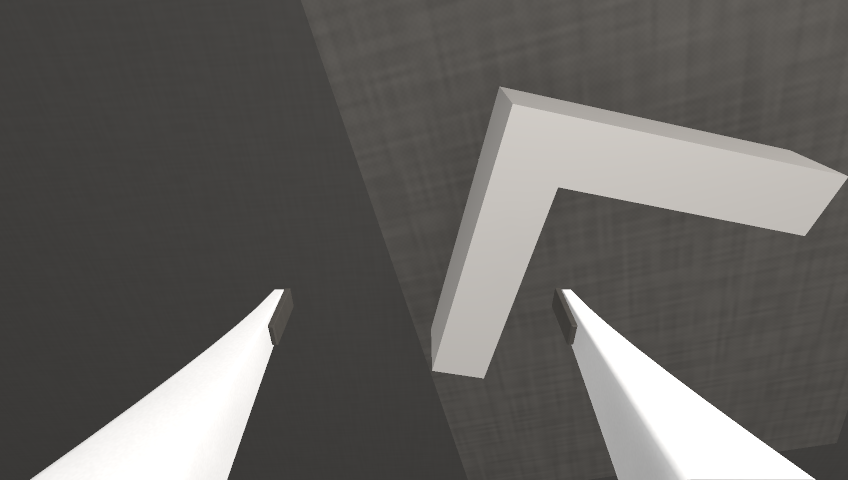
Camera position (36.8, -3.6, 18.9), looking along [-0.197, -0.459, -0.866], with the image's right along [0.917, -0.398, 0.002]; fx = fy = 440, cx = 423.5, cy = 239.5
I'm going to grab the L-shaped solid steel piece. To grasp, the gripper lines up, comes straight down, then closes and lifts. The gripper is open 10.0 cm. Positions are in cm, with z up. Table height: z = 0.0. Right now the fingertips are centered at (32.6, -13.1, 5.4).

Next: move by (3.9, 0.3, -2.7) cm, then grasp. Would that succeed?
No
